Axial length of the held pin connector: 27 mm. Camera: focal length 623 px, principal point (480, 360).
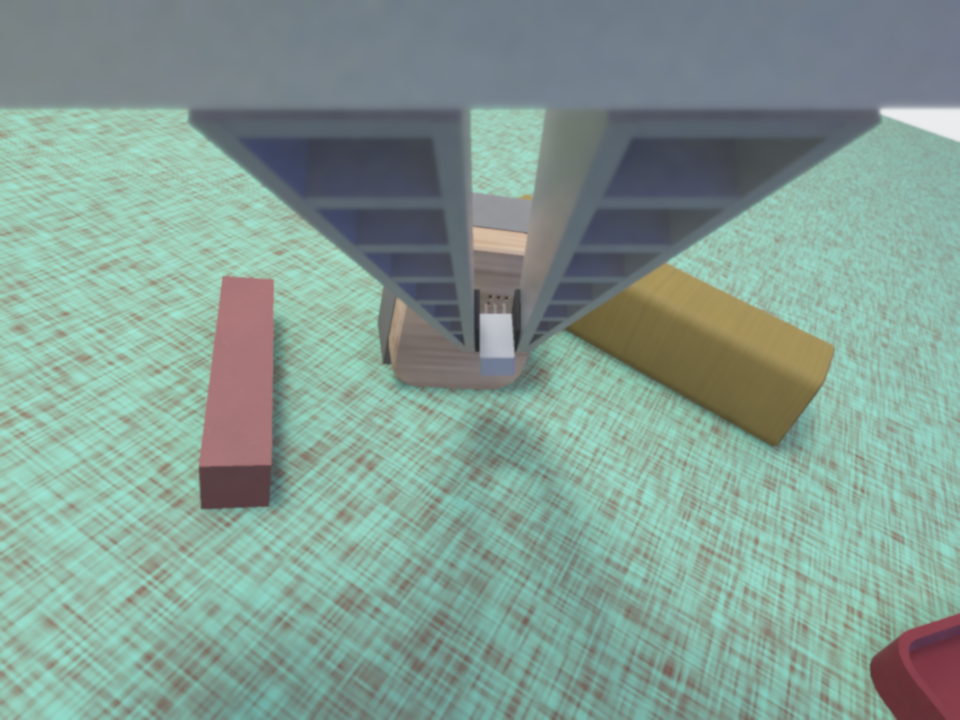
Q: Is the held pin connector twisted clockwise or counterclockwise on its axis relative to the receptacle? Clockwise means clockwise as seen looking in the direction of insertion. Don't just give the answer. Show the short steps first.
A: Across its tip, its midline runs from (484, 308) to (505, 308)
Matched to the receptacle, that would run from (484, 306) to (504, 310)
So it's rolled about 13° counterclockwise
Answer: Counterclockwise
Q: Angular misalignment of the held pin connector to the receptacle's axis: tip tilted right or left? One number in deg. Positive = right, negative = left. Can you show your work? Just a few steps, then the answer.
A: Tip at (494, 308)
20 mm back along its center line: (496, 350)
If it were straight, that would be at (511, 352)
The difference has a component of 13.1 px left
At about 3.83 px/mm, that's 13.1 / 3.83 = 3.4 mm
Its tail end leans asin(3.4 / 20) = 10° that way, so its tip points right
Answer: 10
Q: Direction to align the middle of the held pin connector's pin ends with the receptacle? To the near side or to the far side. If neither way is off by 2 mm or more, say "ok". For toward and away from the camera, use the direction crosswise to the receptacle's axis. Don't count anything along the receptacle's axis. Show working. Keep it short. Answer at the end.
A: Tip at (494, 308), receptacle at (497, 301)
Gap along the axis ≈ 6.7 mm
Pushed straight in, it lands at (489, 295)
Its miss has a component of 8.4 px to the near side
Scale that way ≈ 2.7 px/mm
Offset = 8.4 / 2.7 = 3.1 mm
Answer: Far side
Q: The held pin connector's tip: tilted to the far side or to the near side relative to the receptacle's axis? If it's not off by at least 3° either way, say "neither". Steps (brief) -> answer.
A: Tip at (494, 308)
20 mm back along its center line: (496, 350)
If it were straight, that would be at (511, 352)
The difference has a component of 6.7 px to the near side
At about 2.84 px/mm, that's 6.7 / 2.84 = 2.4 mm
Its tail end leans asin(2.4 / 20) = 7° that way, so its tip points to the far side
Answer: Far side
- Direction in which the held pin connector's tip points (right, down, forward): [0.00, -0.61, 0.80]
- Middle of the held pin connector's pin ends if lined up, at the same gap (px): (502, 314)
